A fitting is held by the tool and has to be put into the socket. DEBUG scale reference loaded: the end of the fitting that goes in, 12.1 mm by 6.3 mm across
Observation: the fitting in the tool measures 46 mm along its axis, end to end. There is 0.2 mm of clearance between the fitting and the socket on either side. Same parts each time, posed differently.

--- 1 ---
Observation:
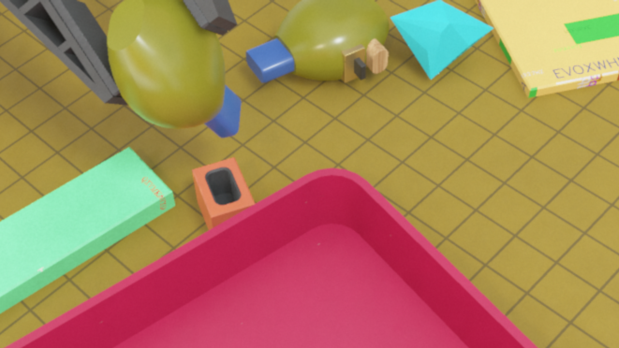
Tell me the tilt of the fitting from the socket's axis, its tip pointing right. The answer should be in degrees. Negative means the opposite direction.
28

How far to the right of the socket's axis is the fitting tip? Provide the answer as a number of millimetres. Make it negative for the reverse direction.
4.6

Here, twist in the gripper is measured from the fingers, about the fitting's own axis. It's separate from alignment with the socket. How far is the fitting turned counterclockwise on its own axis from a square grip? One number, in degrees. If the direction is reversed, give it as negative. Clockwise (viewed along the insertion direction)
-27

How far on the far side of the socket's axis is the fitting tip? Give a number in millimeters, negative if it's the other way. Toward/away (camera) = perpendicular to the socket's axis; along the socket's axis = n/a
7.3

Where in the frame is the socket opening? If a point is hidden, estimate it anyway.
(222, 185)

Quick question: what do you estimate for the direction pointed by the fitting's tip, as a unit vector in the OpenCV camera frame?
[0.50, 0.38, 0.78]

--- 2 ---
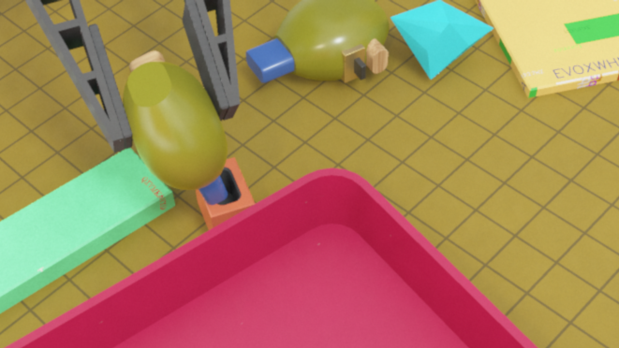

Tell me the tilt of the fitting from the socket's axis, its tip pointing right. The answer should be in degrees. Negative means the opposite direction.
14

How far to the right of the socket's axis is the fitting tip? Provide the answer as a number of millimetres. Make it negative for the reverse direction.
-2.8

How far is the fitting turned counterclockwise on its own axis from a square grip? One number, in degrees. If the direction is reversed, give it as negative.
0

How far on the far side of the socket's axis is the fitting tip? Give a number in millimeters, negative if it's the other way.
-0.9

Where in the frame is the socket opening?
(222, 185)

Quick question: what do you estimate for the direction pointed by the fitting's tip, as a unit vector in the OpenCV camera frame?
[0.29, 0.50, 0.82]

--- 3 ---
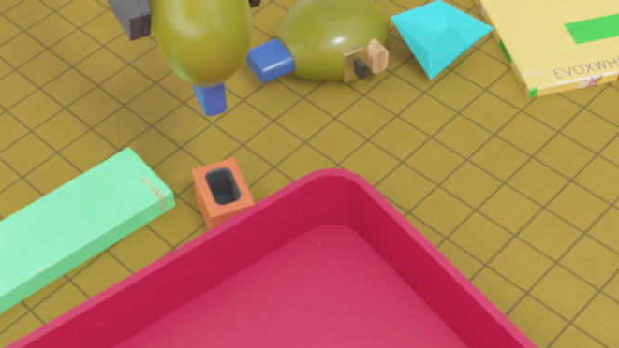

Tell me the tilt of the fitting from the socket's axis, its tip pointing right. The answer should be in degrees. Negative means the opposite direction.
0

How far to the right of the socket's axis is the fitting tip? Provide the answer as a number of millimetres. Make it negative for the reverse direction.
0.0

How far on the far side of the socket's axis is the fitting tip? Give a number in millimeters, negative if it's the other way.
0.0

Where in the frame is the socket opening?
(222, 185)

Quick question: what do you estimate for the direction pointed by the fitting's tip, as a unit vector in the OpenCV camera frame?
[0.06, 0.60, 0.80]

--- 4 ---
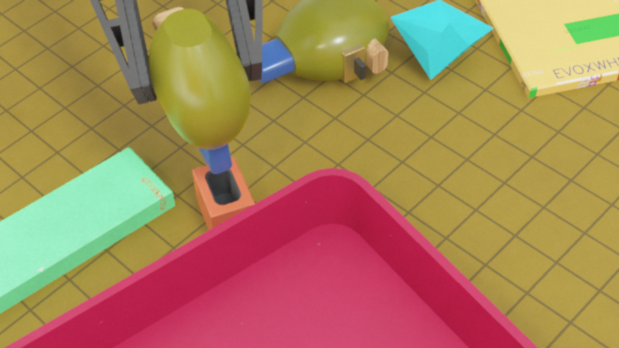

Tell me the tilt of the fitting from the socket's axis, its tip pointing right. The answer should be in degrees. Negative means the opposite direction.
3

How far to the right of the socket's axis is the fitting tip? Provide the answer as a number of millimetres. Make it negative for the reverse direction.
-0.8

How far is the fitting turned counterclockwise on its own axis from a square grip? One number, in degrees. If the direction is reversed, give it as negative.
13

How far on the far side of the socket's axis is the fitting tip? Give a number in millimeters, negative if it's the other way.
3.0

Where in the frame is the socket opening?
(222, 185)

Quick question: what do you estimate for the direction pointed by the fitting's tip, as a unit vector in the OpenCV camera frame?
[0.11, 0.61, 0.79]

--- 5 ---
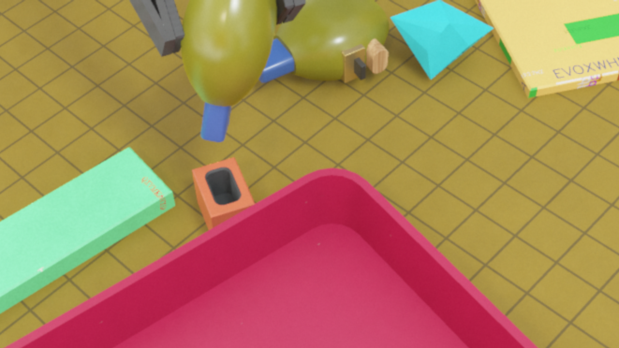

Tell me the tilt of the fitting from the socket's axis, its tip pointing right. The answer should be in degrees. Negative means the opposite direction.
-15

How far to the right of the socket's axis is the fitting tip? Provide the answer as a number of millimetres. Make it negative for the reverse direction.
0.0

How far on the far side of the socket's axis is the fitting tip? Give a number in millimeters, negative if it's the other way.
-0.1

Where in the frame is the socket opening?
(222, 185)

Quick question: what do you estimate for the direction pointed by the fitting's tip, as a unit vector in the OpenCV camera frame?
[-0.16, 0.81, 0.57]

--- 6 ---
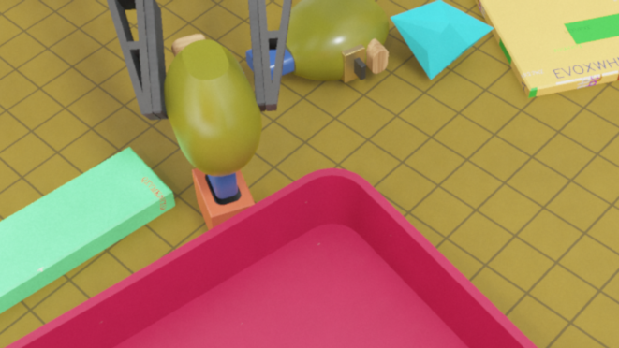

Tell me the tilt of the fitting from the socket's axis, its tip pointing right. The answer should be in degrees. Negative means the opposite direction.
0

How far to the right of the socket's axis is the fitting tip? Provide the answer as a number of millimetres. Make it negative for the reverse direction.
0.0

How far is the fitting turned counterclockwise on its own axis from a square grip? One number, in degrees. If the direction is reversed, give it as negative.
16

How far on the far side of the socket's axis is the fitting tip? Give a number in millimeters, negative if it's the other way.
-0.1

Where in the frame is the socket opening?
(222, 185)

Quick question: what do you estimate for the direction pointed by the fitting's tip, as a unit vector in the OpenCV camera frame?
[0.05, 0.60, 0.80]

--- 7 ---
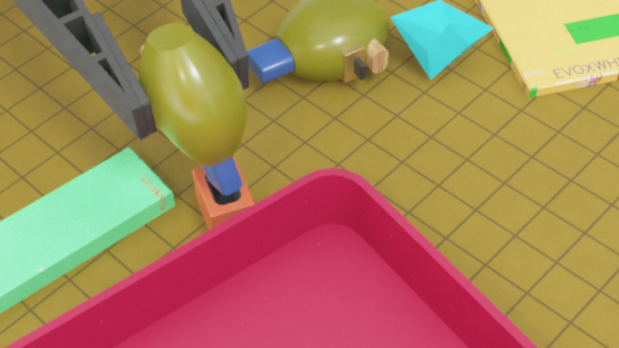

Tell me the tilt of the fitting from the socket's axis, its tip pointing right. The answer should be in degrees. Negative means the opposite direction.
10

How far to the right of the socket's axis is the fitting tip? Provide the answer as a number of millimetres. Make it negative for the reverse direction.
0.8

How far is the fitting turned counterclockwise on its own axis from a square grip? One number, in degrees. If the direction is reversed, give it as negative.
5

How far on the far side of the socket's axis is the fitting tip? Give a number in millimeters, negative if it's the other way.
-5.0

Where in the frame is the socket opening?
(222, 185)

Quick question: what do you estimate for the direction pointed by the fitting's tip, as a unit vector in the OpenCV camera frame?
[0.26, 0.73, 0.63]
